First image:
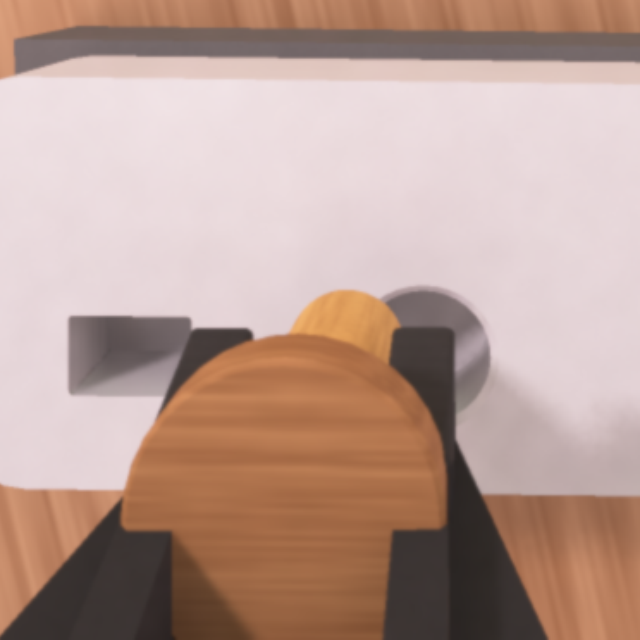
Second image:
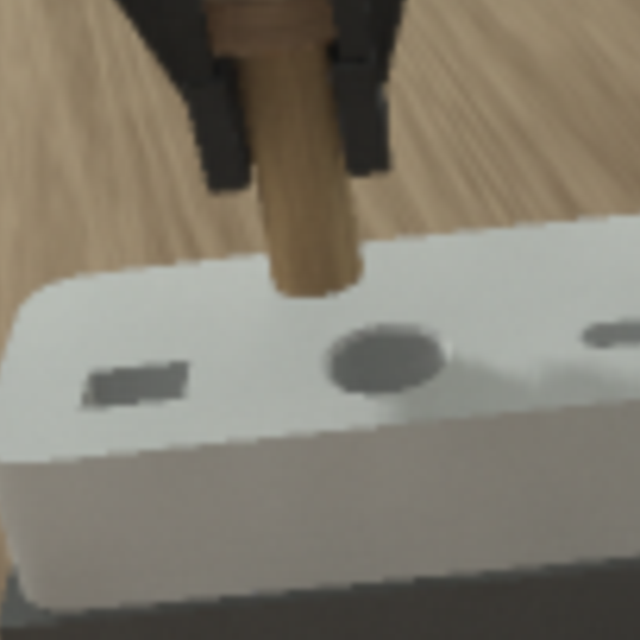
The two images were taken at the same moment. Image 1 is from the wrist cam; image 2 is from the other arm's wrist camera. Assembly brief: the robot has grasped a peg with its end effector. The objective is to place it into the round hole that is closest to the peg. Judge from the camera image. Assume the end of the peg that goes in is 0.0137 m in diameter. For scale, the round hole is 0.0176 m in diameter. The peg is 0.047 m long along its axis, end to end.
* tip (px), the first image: (346, 347)
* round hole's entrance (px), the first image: (423, 359)
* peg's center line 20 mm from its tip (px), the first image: (325, 404)
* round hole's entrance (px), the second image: (385, 357)
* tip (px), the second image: (318, 276)
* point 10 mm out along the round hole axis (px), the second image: (377, 298)
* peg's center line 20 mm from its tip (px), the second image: (298, 151)
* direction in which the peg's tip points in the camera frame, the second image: [0.10, 0.84, 0.54]
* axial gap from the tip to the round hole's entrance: 11 mm
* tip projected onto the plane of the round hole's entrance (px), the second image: (329, 343)
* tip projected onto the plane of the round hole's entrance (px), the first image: (356, 315)

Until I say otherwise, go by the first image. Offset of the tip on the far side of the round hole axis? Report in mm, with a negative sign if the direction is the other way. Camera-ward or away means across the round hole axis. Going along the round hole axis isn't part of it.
-4

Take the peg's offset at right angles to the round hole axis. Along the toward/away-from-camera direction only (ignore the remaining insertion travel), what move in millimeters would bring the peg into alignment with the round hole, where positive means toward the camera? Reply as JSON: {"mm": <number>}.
{"mm": -4}

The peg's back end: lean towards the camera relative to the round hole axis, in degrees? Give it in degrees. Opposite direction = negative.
4
